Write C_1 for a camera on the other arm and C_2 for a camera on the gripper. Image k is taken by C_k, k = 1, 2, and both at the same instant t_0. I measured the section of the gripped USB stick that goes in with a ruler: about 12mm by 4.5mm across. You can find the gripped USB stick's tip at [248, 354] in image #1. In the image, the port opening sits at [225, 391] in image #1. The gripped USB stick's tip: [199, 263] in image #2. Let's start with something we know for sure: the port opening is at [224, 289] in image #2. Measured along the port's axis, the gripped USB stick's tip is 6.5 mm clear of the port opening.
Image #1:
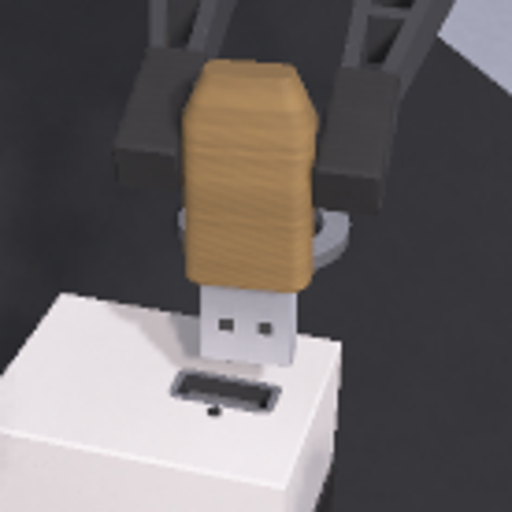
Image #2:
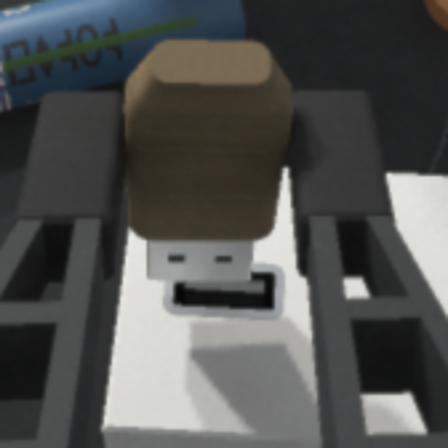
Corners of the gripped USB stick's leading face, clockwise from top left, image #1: [207, 340], [296, 350], [291, 368], [200, 359]
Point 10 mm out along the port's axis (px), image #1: [227, 328]
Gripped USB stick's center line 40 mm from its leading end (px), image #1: [249, 72]
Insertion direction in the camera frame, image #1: [-0.03, 0.86, 0.51]
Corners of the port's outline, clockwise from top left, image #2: [175, 267], [275, 272], [274, 311], [171, 305]
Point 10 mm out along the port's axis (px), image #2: [225, 250]
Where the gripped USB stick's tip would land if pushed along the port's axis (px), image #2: [199, 288]
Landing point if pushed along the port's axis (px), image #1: [247, 395]
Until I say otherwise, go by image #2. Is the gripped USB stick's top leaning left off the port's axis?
No
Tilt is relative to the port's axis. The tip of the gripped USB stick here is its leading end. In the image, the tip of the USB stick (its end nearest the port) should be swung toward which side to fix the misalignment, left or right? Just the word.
right
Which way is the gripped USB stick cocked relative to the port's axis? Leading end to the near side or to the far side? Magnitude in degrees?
0°
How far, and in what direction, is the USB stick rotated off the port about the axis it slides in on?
4 degrees counterclockwise
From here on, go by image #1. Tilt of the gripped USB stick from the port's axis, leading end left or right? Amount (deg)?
Right, 2°
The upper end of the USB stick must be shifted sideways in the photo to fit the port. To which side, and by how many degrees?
Right, 2°
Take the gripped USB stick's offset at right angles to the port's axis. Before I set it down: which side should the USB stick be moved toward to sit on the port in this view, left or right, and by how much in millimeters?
Left, 3 millimeters
